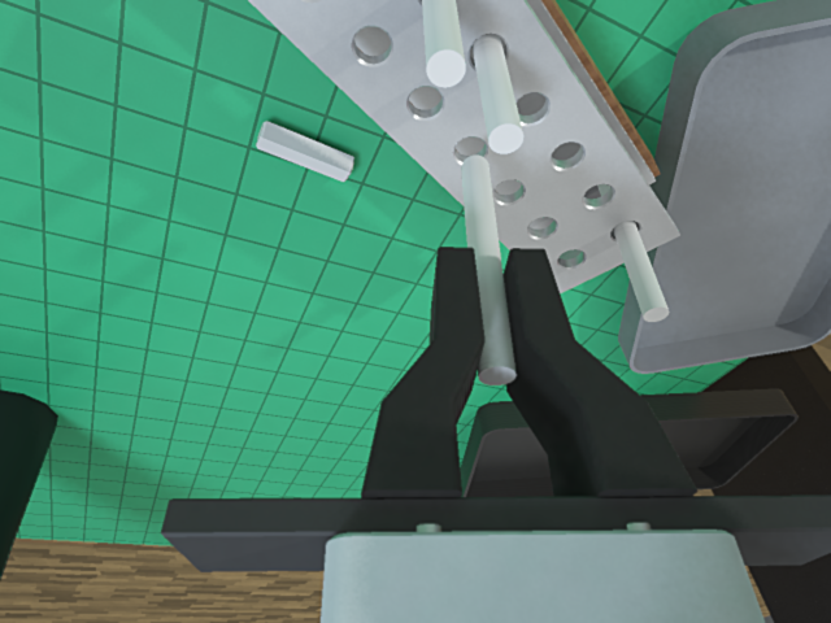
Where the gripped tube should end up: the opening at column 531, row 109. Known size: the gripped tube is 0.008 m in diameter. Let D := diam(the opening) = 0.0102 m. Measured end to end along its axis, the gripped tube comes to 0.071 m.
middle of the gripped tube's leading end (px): [474, 165]
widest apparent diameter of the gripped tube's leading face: 25 px
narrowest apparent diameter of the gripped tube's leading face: 20 px
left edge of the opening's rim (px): [514, 114]
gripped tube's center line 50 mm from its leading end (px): [489, 300]
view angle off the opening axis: 34 degrees
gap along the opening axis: 16.1 mm
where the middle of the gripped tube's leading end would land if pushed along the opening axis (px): [470, 132]
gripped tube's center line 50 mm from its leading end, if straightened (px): [493, 298]
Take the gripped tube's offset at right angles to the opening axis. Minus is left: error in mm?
-19.1 mm
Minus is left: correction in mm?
19.1 mm
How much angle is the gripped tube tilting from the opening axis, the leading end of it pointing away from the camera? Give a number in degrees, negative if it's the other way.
-1
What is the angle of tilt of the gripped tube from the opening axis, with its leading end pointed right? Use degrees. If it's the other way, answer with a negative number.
1
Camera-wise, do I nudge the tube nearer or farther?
nearer
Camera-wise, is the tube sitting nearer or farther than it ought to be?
farther
